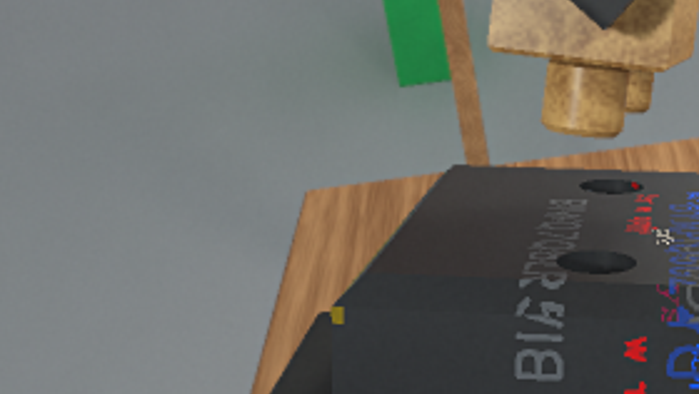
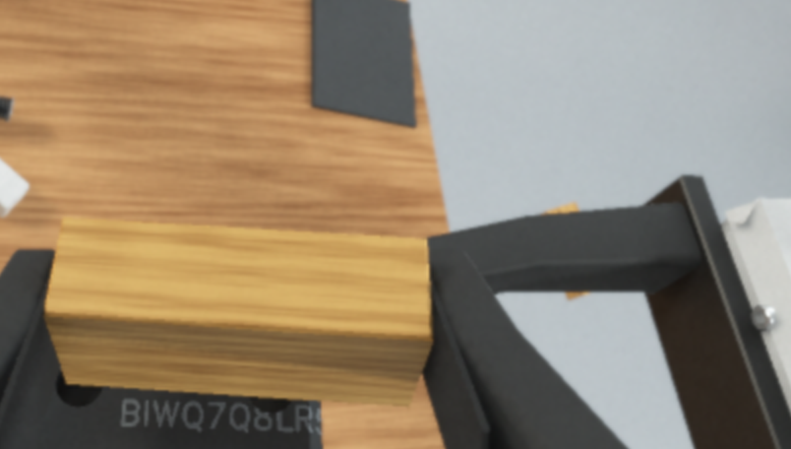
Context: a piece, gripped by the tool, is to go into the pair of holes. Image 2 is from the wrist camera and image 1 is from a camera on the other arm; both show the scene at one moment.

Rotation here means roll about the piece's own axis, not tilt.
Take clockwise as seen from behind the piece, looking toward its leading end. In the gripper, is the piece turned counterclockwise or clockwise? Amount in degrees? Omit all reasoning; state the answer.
Clockwise, 3.9°
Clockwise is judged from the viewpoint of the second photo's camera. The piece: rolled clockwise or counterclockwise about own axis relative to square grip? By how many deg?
Clockwise, 3.9°
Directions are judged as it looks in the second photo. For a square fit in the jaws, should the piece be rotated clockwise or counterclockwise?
Counterclockwise
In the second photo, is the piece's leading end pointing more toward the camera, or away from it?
Away
